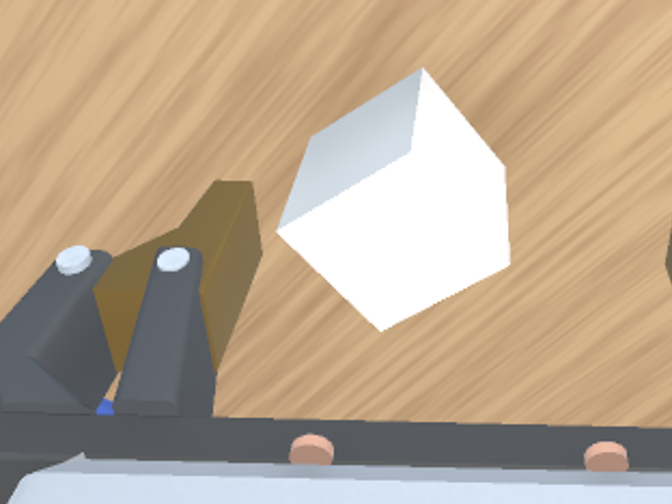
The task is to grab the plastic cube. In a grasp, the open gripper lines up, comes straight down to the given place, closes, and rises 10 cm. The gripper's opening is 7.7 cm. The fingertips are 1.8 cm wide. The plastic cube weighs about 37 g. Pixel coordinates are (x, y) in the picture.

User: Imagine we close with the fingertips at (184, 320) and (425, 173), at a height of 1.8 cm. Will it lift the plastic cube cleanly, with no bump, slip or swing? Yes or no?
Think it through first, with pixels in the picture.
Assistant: Way in: a finger hits the plastic cube at (394, 193).
Answer: No
